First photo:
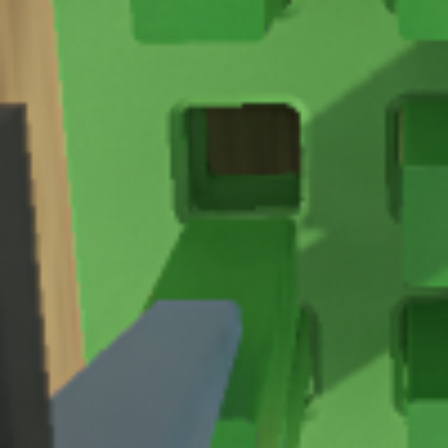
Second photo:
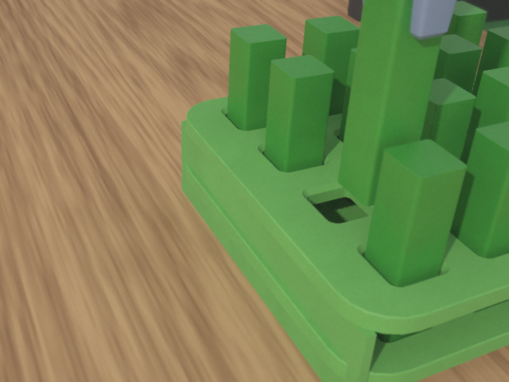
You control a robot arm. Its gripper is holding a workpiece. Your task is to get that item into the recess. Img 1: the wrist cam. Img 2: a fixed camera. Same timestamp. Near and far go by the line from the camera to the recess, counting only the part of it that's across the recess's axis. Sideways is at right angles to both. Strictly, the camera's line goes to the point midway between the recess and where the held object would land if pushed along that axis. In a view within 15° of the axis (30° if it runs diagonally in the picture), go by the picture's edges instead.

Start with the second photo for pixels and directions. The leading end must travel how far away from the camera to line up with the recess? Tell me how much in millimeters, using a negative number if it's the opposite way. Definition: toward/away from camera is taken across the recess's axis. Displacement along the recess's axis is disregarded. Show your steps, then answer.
The second photo: leading end at x=372, y=189, recess at x=342, y=200
The first photo: leading end at x=241, y=272, recess at x=241, y=164
Let g be the gap along the axis, d the offset away from the second photo's camera, and s the offset to the right in the second photo
s ≈ 8.5 mm
In the second photo it looks 4.7 mm out along the axis: 0.84 g + 0.54 d - 0.01 s = 4.7
In the first photo it looks 13.9 mm out along the axis: 0.28 g - 0.94 d + 0.22 s = 13.9
Solving: g = 11.7 mm, d = -9.3 mm
Final answer: 9.3
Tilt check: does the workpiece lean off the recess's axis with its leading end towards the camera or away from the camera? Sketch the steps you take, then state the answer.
If it were straight, the workpiece would be seen about 58° from end-on
It's seen about 61° from end-on
Its back end leans 61 - 58 = 3° away from the camera, so its leading end points towards the camera
Final answer: Towards
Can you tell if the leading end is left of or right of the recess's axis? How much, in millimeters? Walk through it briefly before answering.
Leading end at x=372, y=189, recess at x=342, y=200
Gap along the axis ≈ 11.8 mm
Pushed straight in, it lands at x=366, y=221
Its miss has a component of 27.8 px right
Scale that way ≈ 3.27 px/mm
Offset = 27.8 / 3.27 = 8.5 mm
Final answer: 8.5 mm right
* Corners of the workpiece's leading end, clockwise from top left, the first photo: x=182, y=219, x=296, y=217, x=299, y=324, x=187, y=326
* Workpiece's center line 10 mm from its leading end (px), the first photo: x=235, y=294
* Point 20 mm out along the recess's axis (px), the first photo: x=224, y=202
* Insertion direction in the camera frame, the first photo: [-0.06, -0.26, 0.96]
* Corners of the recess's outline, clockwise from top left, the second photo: x=305, y=192, x=350, y=181, x=380, y=209, x=333, y=221
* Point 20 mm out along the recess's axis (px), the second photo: x=350, y=145
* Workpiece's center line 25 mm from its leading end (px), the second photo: x=386, y=110
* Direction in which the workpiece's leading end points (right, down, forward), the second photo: [-0.06, 0.86, 0.51]
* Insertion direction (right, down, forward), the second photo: [-0.06, 0.84, 0.54]
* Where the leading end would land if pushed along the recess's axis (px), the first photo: x=250, y=246
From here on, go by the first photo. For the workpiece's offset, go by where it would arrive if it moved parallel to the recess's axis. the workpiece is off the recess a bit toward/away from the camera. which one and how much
away, 11.3 mm
